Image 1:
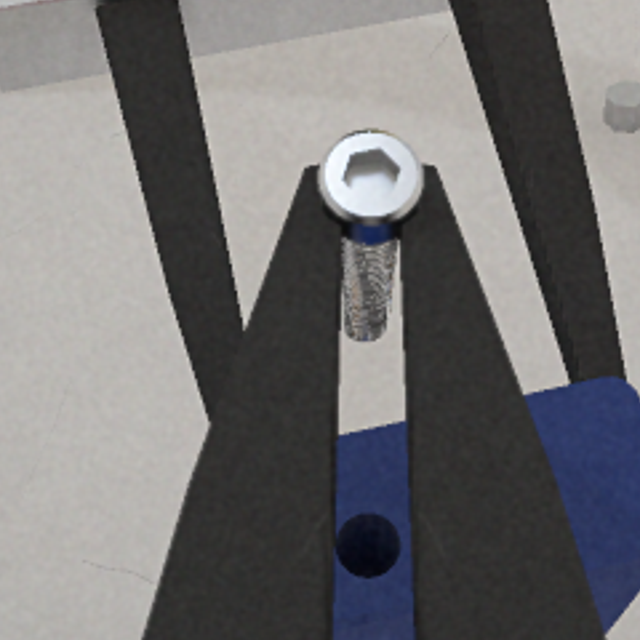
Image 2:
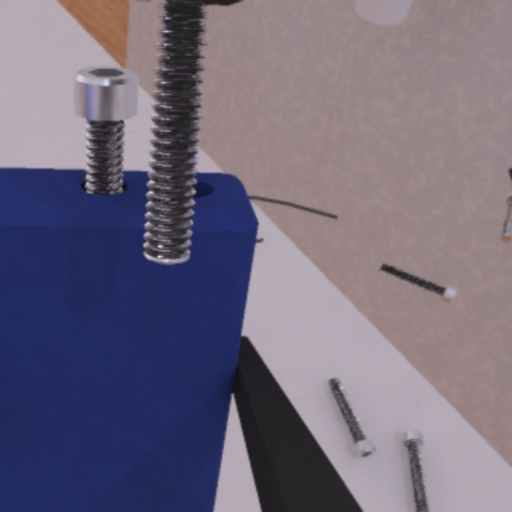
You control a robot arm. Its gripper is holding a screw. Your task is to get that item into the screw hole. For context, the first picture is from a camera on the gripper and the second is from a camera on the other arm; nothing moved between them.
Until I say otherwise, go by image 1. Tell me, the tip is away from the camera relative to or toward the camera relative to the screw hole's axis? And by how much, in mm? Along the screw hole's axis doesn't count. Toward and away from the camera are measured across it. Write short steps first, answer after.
Image 1: tip at (364, 320), screw hole at (368, 545)
Image 2: tip at (166, 257), screw hole at (190, 188)
Let g be the gap along the axis, d the offset away from image 1's camera, and s the offset to the right in image 1
s ≈ 0.1 mm
In image 1 it looks 26.2 mm out along the axis: 0.26 g + 0.97 d = 26.2
In image 2 it looks -8.5 mm out along the axis: 0.93 g - 0.36 d + 0.03 s = -8.5
Solving: g = 1.2 mm, d = 26.7 mm
Answer: 26.7 mm away

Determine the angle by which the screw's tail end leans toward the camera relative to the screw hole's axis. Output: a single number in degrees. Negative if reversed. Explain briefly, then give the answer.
Tip at (364, 320)
30 mm back along its center line: (368, 229)
If it were straight, that would be at (362, 194)
The difference has a component of 34.0 px toward the camera
At about 8.82 px/mm, that's 34.0 / 8.82 = 3.9 mm
Its tail end leans asin(3.9 / 30) = 7° that way, so its tip points away from the camera
Answer: 7

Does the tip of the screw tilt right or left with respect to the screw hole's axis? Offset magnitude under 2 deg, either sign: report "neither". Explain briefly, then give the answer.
Tip at (364, 320)
30 mm back along its center line: (368, 229)
If it were straight, that would be at (362, 194)
The difference has a component of 5.6 px right
At about 10.14 px/mm, that's 5.6 / 10.14 = 0.6 mm
Its tail end leans asin(0.6 / 30) = 1° that way, so its tip points left
Answer: neither
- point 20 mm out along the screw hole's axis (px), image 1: (367, 490)
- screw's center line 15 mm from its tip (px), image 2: (175, 132)
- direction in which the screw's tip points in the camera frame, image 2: [-0.03, 0.89, 0.45]
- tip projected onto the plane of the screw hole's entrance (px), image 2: (165, 266)
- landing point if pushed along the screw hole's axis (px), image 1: (364, 324)

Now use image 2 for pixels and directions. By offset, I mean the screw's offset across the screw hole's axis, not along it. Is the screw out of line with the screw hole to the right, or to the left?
left

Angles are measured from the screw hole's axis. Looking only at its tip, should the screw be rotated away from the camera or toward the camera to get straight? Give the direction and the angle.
Away from the camera, 7°

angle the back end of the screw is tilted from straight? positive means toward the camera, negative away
-7°
